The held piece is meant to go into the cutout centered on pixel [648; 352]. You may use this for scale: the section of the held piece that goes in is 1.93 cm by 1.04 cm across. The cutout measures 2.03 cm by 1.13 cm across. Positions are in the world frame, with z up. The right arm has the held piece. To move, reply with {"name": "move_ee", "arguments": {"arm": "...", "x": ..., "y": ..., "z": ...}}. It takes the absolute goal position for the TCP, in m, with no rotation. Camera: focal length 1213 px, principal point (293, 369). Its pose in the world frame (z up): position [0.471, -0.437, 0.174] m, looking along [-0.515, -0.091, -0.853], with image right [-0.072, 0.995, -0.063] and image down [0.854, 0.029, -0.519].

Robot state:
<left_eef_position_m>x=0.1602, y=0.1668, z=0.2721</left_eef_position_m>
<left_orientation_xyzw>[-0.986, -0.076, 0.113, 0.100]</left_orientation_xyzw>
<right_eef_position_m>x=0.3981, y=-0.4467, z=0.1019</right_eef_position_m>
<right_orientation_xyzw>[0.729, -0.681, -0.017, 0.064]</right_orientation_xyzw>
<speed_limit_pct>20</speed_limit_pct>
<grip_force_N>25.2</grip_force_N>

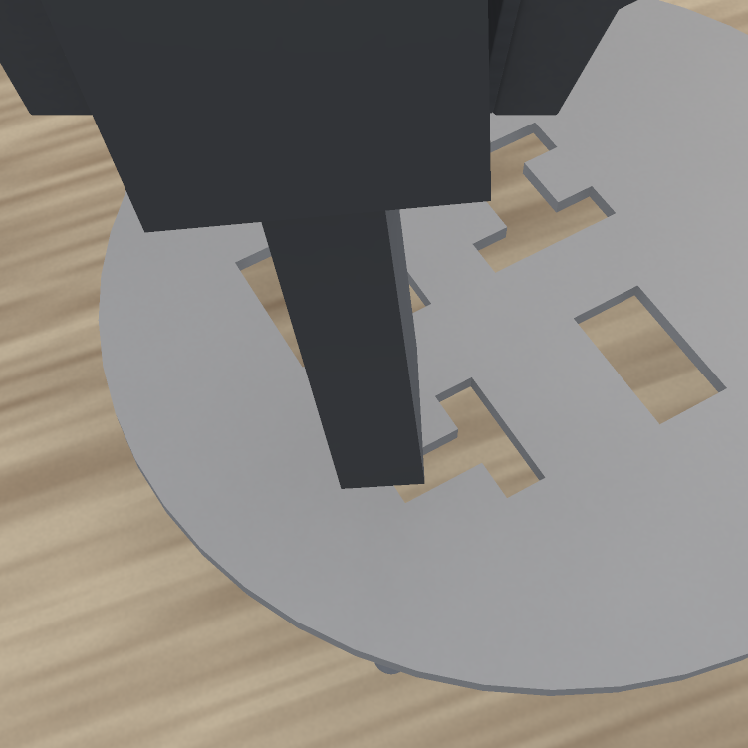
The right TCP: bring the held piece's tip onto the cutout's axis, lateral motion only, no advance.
{"name": "move_ee", "arguments": {"arm": "right", "x": 0.3792, "y": -0.4095, "z": 0.1019}}

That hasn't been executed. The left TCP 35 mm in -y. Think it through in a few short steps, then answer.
Now at x=0.1602, y=0.1668, z=0.2721
Move by x=0.0000, y=-0.0350, z=0.0000
x: 0.1602 + 0.0000 = 0.1602
y: 0.1668 - 0.0350 = 0.1318
z: 0.2721 + 0.0000 = 0.2721
Answer: {"name": "move_ee", "arguments": {"arm": "left", "x": 0.1602, "y": 0.1318, "z": 0.2721}}

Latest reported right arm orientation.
[0.729, -0.681, -0.017, 0.064]
